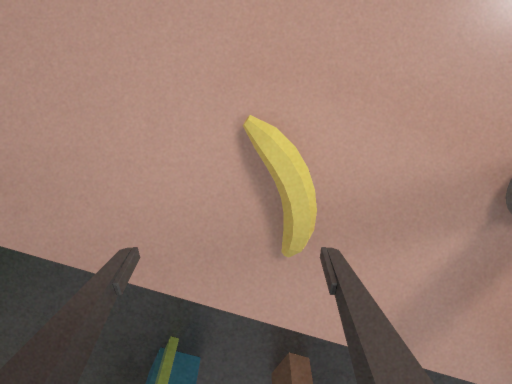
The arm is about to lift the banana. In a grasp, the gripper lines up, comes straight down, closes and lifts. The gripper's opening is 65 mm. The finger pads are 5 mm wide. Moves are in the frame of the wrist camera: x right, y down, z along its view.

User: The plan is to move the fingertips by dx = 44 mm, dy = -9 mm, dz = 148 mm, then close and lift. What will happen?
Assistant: It's held firmly, and lifts cleanly.

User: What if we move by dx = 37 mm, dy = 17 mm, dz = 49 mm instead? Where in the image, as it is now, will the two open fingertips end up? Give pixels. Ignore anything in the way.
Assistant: (247, 265) and (370, 265)

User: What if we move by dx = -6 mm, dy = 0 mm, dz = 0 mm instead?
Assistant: (123, 251) and (304, 251)

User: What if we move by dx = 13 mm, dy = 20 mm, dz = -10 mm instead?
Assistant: (167, 318) and (366, 318)

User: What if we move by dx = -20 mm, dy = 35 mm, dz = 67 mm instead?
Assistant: (151, 287) and (261, 287)
